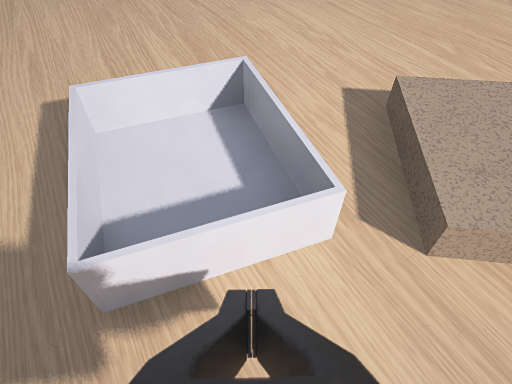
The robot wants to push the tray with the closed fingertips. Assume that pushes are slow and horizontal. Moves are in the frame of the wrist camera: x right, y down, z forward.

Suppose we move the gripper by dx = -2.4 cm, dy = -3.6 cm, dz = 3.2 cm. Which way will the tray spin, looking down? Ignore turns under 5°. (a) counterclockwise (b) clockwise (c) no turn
c

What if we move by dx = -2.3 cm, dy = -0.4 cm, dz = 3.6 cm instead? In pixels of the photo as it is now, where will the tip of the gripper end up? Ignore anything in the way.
(208, 278)

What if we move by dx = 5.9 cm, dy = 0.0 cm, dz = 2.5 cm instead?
(372, 292)
